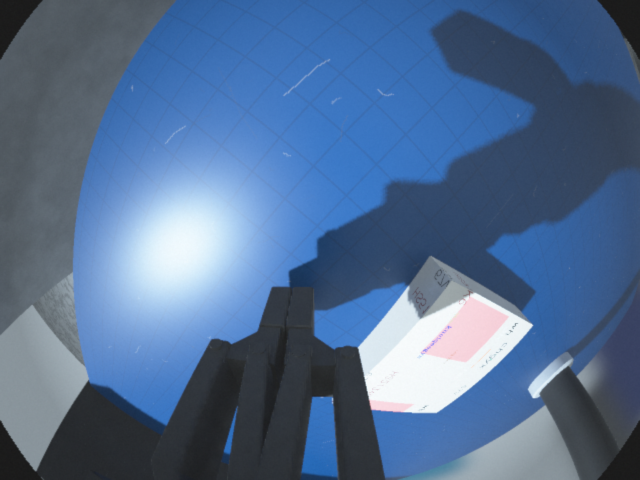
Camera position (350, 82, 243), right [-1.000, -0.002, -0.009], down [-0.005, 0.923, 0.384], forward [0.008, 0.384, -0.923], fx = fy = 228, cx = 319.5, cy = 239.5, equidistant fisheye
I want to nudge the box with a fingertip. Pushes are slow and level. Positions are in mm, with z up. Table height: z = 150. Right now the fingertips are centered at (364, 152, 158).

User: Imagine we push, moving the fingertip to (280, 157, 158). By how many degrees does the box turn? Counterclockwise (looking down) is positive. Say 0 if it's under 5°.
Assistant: -26
